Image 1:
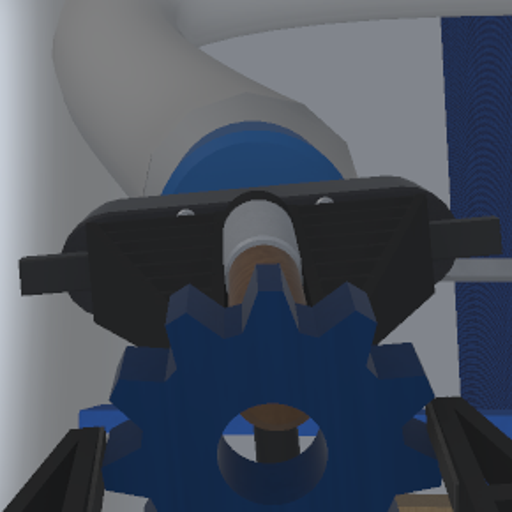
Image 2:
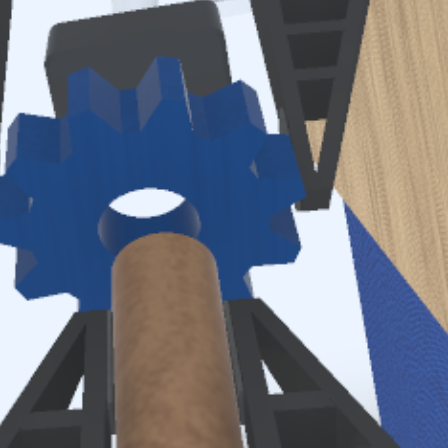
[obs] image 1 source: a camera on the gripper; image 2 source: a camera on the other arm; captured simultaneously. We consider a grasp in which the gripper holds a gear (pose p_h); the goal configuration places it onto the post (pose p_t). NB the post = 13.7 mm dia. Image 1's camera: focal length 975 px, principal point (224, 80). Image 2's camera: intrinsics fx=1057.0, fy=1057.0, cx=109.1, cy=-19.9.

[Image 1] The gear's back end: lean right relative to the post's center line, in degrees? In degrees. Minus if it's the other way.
-1
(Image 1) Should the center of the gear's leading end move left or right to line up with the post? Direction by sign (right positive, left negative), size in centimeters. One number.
0.15
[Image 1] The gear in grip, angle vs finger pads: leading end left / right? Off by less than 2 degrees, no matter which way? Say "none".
none
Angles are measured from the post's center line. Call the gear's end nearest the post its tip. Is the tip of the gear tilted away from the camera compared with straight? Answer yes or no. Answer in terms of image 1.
no
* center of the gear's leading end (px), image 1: (269, 416)
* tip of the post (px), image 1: (277, 392)
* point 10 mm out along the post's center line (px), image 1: (282, 427)
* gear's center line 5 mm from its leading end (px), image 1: (270, 435)
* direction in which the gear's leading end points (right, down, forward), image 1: [0.01, -0.17, 0.99]
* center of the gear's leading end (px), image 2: (149, 227)
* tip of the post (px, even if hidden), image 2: (163, 262)
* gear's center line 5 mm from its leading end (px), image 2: (147, 202)
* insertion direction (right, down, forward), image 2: [0.02, 0.48, -0.88]
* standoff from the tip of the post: 0.68 cm
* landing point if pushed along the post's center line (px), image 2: (151, 263)
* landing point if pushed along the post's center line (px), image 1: (267, 393)
